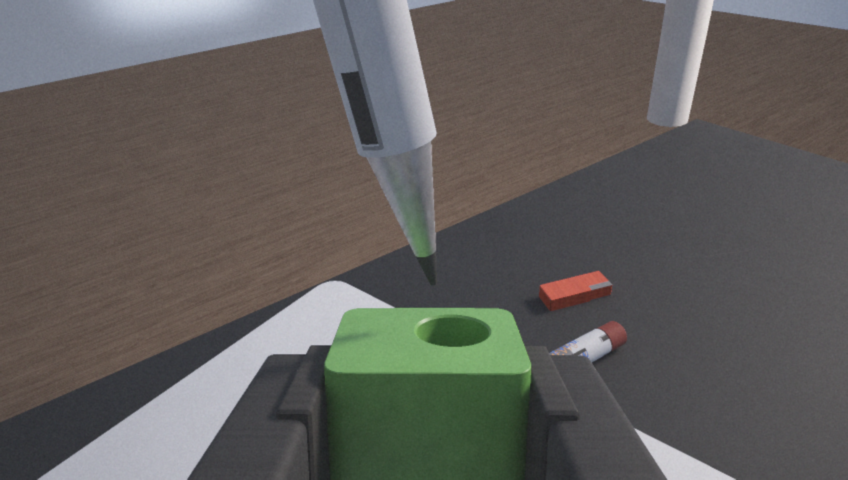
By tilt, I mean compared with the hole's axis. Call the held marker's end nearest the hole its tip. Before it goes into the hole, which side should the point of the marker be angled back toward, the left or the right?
It should be angled back toward the left.

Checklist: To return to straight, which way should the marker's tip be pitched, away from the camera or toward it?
The tip should be pitched 13° toward the camera.

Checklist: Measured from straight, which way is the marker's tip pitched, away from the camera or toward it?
The tip is pitched 13° away from the camera.

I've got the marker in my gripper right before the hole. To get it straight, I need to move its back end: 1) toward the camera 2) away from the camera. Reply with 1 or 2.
2

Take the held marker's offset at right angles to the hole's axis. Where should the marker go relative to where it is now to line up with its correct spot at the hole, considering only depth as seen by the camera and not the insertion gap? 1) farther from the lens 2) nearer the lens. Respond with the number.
2

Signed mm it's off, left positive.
3.9 mm

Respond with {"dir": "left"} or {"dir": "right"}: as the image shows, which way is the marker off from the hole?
{"dir": "left"}

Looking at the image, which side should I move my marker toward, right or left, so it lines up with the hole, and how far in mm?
Right, 3.9 mm
